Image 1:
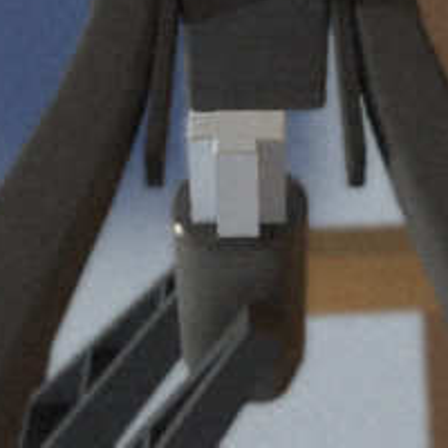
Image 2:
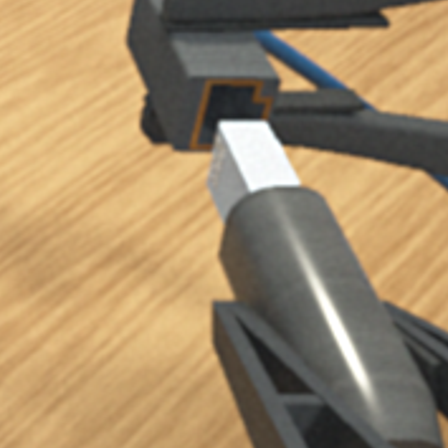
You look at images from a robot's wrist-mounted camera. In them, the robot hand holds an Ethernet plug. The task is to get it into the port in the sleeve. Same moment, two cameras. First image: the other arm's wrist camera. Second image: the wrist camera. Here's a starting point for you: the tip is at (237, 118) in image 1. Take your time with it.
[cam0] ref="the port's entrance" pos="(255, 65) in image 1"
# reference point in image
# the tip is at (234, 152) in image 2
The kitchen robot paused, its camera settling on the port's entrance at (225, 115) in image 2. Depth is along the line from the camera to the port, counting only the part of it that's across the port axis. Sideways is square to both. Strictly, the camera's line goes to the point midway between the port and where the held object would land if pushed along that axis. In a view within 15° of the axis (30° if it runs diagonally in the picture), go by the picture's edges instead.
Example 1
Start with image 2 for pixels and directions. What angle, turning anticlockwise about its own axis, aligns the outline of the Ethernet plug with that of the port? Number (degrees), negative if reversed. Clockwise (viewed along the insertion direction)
-2
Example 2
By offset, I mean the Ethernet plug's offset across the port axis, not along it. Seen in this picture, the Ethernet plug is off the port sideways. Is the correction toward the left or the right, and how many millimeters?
Toward the right, 1 mm
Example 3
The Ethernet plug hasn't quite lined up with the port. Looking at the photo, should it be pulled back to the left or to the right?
It should be pulled back to the right.
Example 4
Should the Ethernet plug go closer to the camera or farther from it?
Farther
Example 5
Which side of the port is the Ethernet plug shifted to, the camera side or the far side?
The camera side, 3 mm.
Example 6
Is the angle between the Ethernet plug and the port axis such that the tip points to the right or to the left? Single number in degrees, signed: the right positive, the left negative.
1
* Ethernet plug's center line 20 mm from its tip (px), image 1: (240, 229)
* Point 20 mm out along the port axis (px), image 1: (255, 190)
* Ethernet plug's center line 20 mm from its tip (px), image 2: (285, 260)
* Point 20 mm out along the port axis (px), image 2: (275, 210)
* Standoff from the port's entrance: 11 mm
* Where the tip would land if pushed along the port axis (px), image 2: (210, 104)
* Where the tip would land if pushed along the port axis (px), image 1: (236, 49)
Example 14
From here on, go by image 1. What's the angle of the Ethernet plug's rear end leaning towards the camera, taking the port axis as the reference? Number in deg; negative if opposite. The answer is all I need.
-1
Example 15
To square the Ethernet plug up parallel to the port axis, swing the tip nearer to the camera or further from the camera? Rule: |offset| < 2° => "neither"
neither
